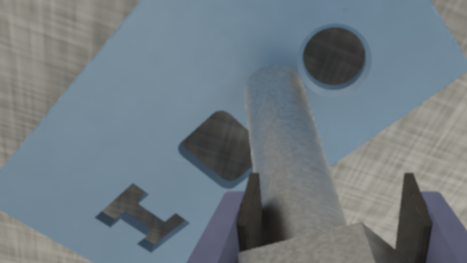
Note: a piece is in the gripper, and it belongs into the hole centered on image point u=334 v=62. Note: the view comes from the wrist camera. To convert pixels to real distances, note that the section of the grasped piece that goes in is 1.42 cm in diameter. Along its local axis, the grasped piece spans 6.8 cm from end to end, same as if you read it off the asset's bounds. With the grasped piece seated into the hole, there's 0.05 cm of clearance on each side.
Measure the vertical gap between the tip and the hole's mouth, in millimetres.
6.0 mm

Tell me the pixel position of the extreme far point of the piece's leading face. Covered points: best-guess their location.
[274, 120]

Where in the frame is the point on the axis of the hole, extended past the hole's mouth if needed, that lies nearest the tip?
[335, 73]

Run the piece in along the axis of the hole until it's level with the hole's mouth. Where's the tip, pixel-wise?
[276, 82]

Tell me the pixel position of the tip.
[274, 94]

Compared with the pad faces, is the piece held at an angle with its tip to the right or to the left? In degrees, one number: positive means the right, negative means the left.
-10

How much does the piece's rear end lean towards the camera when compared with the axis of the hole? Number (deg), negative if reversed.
-1

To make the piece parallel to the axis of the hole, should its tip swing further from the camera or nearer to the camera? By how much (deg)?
Further, 1°

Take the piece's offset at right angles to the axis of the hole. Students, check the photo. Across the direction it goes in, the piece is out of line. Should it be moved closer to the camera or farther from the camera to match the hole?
Closer

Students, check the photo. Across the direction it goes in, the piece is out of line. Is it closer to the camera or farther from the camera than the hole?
Farther

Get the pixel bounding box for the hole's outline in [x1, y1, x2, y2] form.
[302, 29, 366, 92]

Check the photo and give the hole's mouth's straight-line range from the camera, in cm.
11.5 cm
